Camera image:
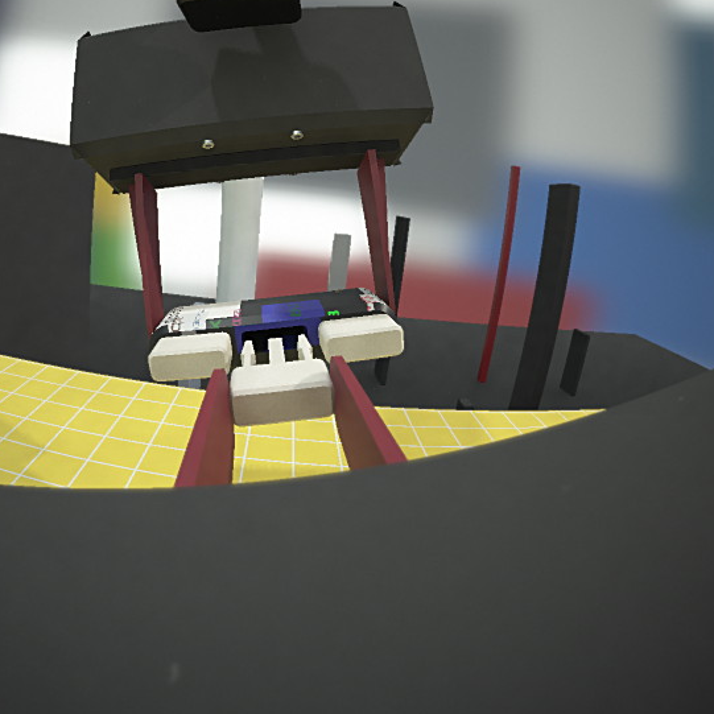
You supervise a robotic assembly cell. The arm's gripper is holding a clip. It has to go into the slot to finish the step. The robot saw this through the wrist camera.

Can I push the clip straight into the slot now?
Yes. It's lined up and straight, so slide it straight in.

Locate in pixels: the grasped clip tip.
[275, 348]

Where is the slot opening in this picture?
[274, 339]

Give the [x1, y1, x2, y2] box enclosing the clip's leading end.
[245, 334, 306, 361]

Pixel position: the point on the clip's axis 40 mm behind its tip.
[281, 398]

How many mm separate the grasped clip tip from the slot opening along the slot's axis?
9.0 mm

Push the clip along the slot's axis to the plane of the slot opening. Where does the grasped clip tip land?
[274, 339]
